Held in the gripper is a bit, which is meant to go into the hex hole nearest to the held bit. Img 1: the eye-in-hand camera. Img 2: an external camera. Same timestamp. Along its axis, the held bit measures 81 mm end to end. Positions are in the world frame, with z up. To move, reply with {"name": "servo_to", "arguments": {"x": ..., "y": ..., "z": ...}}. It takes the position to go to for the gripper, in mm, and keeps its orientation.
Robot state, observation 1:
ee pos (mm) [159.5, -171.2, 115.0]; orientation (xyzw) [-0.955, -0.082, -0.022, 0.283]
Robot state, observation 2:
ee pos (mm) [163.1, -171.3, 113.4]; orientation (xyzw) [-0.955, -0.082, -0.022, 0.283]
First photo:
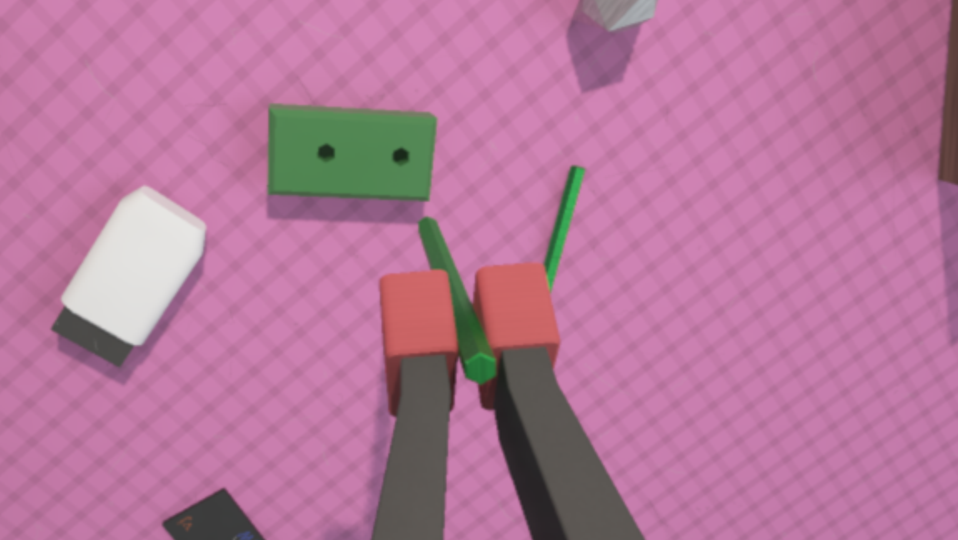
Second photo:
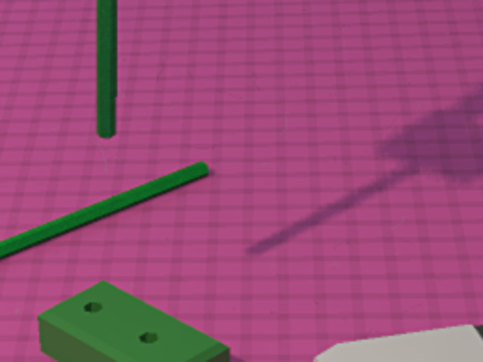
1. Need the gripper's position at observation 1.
[159.5, -171.2, 115.0]
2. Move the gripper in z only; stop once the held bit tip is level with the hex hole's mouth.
{"name": "servo_to", "arguments": {"x": 163.1, "y": -171.3, "z": 69.4}}
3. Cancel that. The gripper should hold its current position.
{"name": "servo_to", "arguments": {"x": 163.1, "y": -171.3, "z": 113.4}}
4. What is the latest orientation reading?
[-0.955, -0.082, -0.022, 0.283]
